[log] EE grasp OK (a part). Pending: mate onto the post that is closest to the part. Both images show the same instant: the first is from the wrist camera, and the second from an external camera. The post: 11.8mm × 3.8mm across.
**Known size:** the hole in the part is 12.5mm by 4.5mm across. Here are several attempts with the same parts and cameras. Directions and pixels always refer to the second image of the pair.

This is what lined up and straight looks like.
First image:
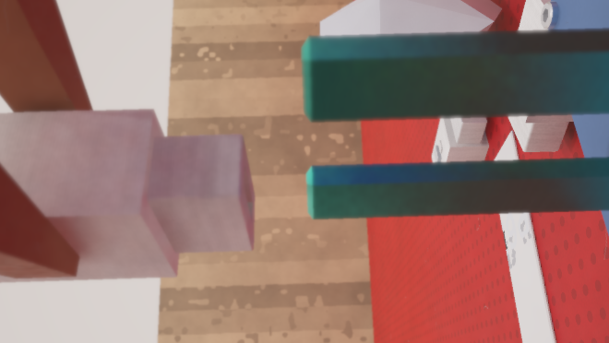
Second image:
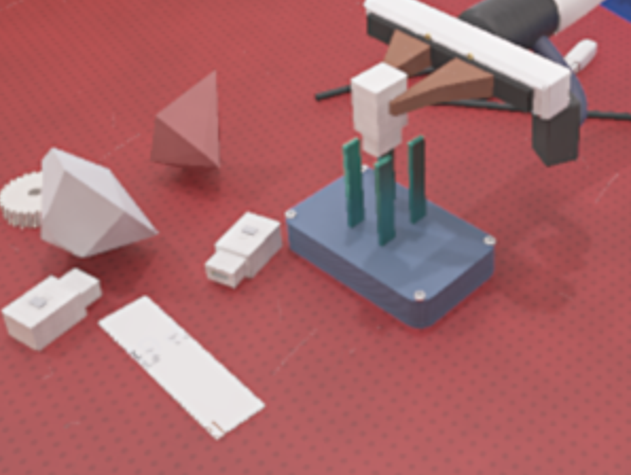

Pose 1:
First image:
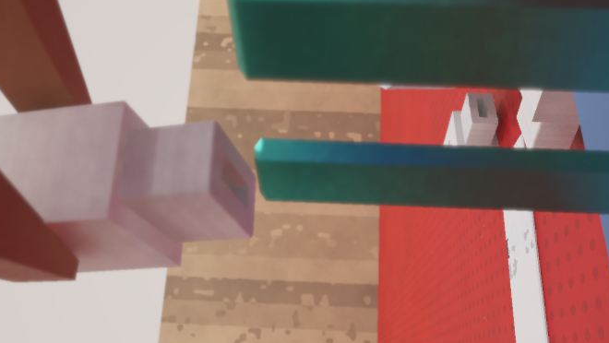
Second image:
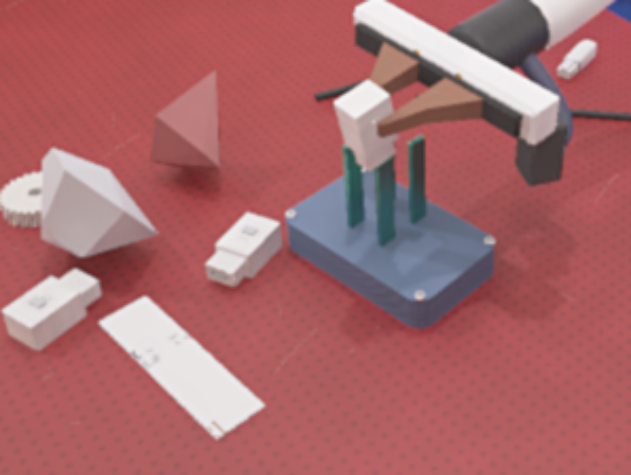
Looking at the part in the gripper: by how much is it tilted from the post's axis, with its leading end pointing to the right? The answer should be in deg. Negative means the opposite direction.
8
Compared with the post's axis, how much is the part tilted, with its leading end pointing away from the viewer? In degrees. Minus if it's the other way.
9
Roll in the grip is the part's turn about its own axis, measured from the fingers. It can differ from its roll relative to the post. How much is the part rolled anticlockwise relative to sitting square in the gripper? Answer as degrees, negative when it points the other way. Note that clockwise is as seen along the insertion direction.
-6
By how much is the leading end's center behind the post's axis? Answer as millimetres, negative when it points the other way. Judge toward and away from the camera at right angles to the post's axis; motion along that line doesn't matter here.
-2.8
